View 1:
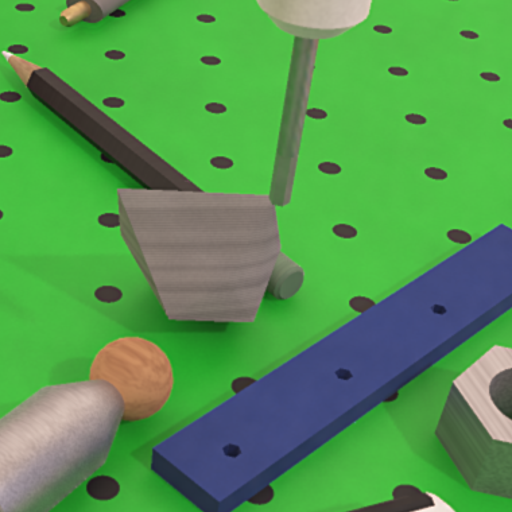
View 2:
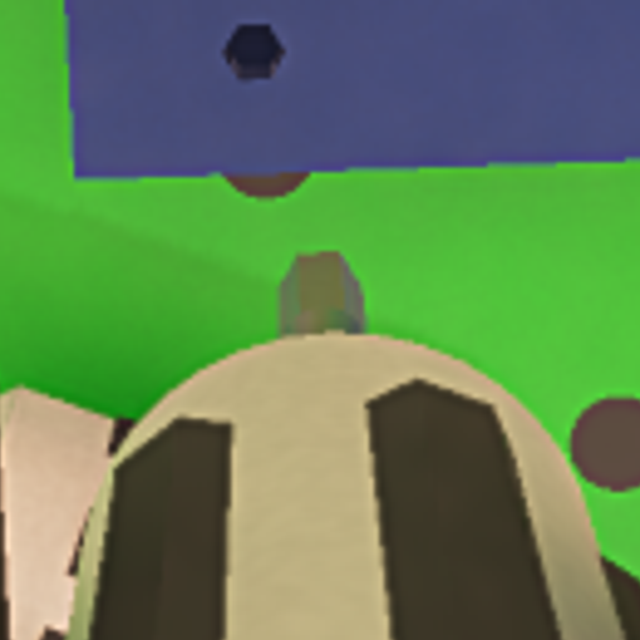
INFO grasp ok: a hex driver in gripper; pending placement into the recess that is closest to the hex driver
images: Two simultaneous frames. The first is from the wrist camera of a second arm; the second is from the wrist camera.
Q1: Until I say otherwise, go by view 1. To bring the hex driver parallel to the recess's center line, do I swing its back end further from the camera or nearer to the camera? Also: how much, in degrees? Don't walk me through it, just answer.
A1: 0.0 degrees
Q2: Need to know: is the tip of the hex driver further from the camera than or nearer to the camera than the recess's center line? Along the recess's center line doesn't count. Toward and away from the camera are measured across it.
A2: further
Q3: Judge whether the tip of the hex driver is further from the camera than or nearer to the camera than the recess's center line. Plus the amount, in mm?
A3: 3.5 mm further
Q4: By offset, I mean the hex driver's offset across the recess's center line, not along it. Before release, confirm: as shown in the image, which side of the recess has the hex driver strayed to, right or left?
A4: Right
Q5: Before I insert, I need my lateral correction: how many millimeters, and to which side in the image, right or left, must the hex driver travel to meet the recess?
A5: 1.1 mm, left
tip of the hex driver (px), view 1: [279, 201]
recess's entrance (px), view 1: [231, 450]
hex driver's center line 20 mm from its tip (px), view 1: [296, 97]
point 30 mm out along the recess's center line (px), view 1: [248, 347]
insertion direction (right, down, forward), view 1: [-0.07, 0.69, 0.72]
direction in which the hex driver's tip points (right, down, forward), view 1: [-0.07, 0.69, 0.72]
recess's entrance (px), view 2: [253, 52]
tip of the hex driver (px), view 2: [319, 286]
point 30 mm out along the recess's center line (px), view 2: [251, 154]
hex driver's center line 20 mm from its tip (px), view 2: [328, 428]
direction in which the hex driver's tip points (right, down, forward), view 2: [0.00, -0.19, 0.98]
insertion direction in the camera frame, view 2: [0.00, -0.19, 0.98]
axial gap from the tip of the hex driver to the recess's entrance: 61.8 mm
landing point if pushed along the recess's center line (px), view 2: [303, 34]
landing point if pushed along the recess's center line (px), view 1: [238, 440]
